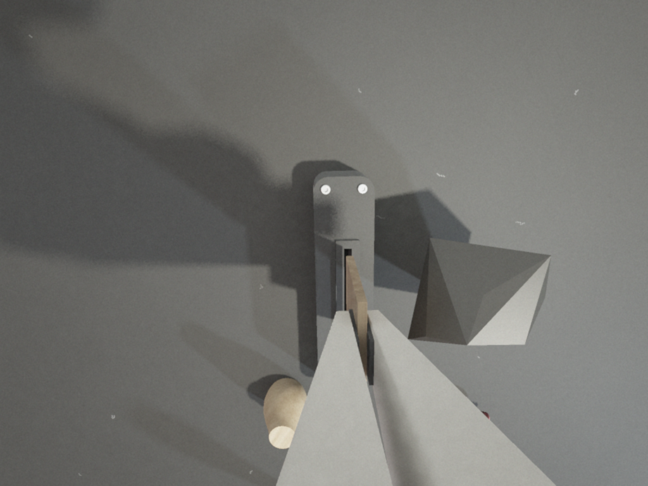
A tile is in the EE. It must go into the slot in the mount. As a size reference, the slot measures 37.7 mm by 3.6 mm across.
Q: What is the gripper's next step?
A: It's lined up and straight, so slide it straight in.
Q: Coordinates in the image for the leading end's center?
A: (349, 295)
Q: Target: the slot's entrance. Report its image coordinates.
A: (348, 287)
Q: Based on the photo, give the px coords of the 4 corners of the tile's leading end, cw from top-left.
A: (346, 256), (353, 255), (353, 333), (346, 333)
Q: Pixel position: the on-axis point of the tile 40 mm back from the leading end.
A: (359, 340)
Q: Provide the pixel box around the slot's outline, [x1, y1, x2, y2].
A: [343, 248, 351, 324]
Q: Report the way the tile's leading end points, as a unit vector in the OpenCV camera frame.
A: [-0.02, -0.27, 0.96]
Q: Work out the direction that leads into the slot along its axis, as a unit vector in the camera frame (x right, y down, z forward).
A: [-0.02, -0.27, 0.96]
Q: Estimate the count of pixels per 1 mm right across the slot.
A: 2.1
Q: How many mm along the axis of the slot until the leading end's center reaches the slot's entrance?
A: 9.6 mm
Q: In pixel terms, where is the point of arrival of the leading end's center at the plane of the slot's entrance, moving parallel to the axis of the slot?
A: (348, 287)
